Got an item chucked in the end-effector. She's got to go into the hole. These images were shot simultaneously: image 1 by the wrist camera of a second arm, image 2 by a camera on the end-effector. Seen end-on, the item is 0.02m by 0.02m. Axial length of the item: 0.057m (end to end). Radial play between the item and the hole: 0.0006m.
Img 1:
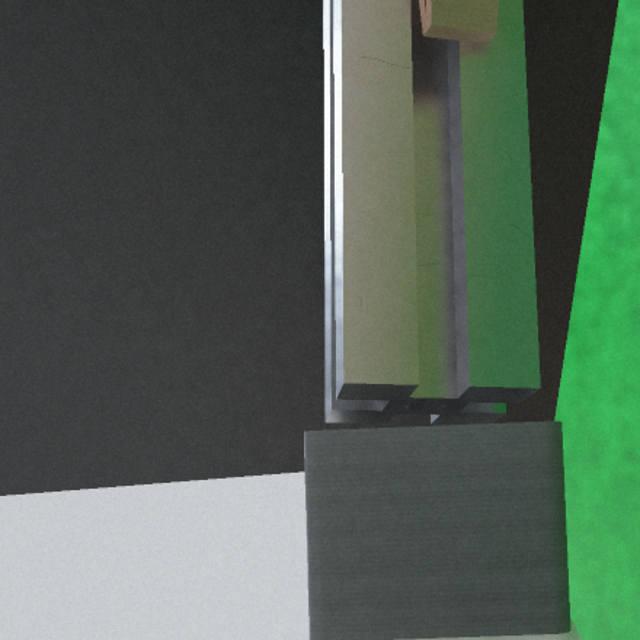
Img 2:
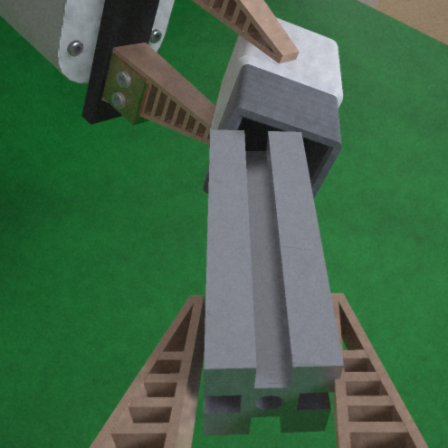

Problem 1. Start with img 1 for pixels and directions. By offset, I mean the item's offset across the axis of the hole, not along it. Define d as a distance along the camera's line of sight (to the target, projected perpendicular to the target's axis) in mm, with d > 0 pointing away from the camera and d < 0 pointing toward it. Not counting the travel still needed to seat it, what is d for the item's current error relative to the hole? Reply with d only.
-4
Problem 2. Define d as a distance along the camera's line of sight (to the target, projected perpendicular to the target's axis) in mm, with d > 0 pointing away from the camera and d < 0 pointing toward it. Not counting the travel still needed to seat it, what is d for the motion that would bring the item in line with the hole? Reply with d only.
4
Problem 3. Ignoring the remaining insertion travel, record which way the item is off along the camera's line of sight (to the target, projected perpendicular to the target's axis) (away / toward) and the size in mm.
Toward, 4 mm
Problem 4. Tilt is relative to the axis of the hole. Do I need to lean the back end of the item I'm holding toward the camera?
Yes.
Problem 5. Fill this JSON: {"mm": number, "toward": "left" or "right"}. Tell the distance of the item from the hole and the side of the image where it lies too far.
{"mm": 2, "toward": "left"}
